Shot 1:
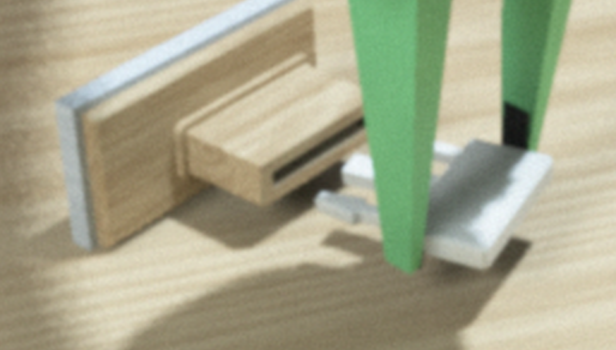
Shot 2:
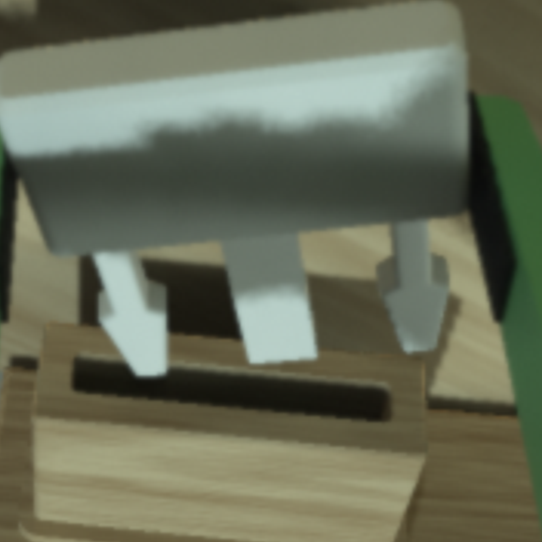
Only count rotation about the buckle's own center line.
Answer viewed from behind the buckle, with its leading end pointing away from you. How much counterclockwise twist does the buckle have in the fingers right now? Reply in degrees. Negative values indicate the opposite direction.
0
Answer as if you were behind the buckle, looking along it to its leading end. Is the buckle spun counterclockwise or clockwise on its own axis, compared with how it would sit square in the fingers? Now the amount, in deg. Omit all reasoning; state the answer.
0°
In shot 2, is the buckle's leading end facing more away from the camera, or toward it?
away
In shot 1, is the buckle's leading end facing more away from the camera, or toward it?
away
